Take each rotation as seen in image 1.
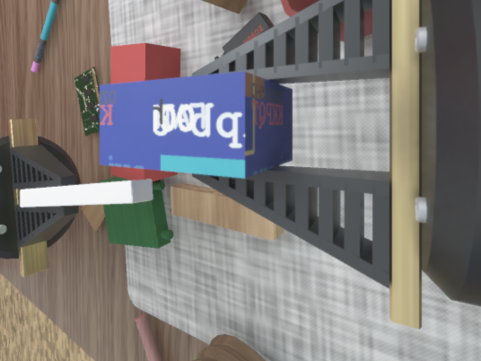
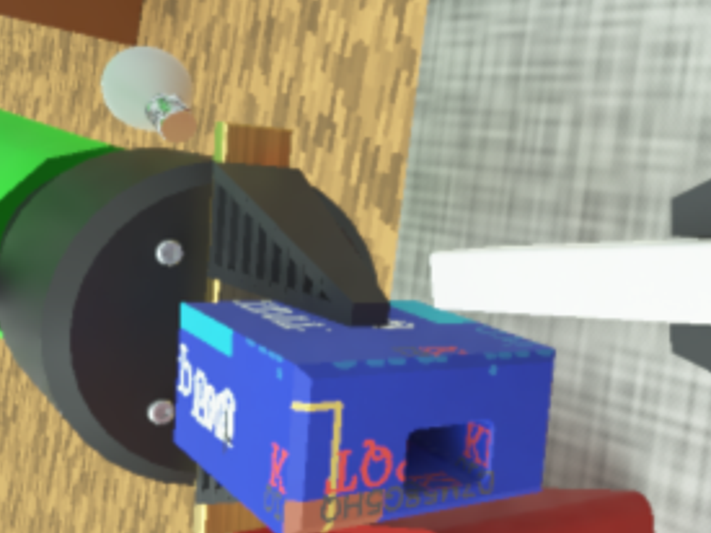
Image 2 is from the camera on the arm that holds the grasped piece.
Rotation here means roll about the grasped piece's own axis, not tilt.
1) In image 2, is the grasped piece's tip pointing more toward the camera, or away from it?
away

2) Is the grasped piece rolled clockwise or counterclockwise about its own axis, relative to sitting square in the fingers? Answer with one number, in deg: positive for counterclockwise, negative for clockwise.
-5
